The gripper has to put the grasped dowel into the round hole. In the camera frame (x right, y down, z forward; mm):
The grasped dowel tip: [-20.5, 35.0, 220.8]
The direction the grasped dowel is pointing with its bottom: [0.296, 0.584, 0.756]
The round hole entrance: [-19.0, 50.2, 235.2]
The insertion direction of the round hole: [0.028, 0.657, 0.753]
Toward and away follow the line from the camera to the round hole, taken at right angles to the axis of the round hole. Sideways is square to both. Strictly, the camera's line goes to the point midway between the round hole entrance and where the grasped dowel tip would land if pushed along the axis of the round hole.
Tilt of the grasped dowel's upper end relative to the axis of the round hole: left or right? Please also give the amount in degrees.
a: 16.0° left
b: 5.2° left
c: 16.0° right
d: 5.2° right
a

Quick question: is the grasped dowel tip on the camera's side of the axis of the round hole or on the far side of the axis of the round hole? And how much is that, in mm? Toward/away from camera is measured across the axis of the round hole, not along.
2.1 mm to the far side

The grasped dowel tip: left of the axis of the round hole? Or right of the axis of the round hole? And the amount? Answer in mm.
0.5 mm left
